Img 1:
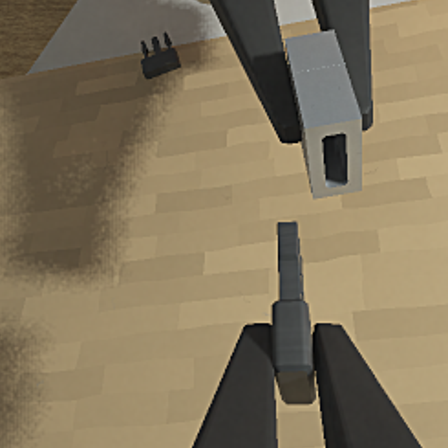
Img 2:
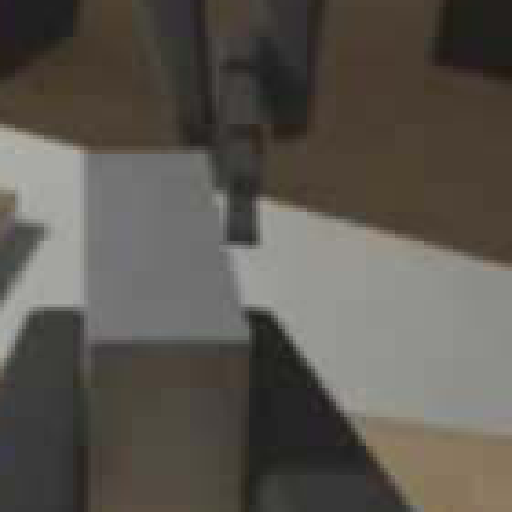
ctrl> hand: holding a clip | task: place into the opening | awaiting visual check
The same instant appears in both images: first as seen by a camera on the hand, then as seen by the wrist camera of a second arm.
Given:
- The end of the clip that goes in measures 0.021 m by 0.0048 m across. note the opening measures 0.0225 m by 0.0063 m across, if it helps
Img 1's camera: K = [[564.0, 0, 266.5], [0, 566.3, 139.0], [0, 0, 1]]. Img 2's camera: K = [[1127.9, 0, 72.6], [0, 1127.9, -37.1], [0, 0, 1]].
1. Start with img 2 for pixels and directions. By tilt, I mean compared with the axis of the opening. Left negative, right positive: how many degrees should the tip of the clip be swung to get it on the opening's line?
6.2°

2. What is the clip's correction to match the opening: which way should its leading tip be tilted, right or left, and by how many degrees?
Right, 6.2 degrees

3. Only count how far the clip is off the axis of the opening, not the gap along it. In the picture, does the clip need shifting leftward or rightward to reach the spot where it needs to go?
It needs shifting leftward.

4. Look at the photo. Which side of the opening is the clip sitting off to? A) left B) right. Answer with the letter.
B

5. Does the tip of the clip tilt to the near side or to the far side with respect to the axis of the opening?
Near side

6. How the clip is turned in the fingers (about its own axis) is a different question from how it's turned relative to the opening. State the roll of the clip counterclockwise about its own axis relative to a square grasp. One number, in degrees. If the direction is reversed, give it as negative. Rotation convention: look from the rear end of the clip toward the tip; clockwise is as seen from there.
+7.4

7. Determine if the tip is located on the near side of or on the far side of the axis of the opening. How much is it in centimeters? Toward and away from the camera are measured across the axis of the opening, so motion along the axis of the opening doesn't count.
Far side, 0.4 cm

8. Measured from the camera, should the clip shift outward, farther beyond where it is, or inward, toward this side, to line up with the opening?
Inward
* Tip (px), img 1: [290, 242]
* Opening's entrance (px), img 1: [335, 162]
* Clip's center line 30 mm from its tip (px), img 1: [295, 367]
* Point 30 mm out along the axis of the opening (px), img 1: [361, 260]
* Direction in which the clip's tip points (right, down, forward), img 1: [-0.01, -0.77, 0.64]
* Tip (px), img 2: [243, 186]
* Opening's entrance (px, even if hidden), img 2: [142, 264]
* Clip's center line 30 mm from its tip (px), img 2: [238, 102]
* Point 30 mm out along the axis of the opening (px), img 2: [130, 152]
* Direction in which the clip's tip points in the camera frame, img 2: [-0.11, 0.28, -0.95]
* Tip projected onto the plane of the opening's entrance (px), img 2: [268, 271]
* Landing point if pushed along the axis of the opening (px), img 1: [278, 174]
